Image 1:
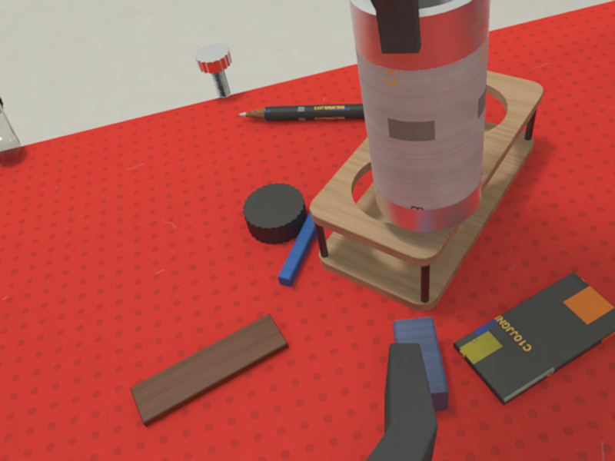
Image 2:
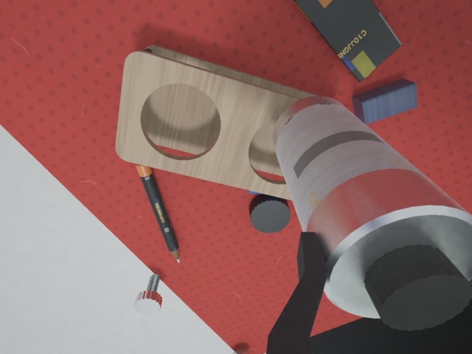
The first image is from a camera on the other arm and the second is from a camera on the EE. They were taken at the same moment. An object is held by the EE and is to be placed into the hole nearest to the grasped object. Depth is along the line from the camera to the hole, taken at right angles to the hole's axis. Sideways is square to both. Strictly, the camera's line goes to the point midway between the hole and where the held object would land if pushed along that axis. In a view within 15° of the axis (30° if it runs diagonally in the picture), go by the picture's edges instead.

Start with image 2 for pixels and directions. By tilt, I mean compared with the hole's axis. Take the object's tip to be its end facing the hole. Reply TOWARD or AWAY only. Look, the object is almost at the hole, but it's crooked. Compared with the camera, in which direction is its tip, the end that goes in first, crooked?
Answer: TOWARD

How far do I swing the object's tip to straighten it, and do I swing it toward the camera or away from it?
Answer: 2°, away from the camera

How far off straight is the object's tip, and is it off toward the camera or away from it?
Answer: 2°, toward the camera

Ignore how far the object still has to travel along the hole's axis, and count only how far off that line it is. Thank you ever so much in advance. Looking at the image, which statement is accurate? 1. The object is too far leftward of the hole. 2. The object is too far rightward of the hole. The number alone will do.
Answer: 2

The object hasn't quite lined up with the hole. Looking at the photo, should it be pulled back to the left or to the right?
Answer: It should be pulled back to the left.

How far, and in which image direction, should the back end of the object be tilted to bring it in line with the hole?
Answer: 2° to the right

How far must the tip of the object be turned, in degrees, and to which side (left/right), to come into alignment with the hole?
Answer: 2 degrees, left

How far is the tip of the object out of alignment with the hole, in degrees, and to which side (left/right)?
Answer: 2 degrees, right

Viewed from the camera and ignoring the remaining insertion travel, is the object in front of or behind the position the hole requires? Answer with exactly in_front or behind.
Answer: in_front

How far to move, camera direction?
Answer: 7 mm away from the camera.

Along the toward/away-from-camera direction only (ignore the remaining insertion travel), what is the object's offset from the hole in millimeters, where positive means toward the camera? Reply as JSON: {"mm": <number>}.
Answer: {"mm": 7}
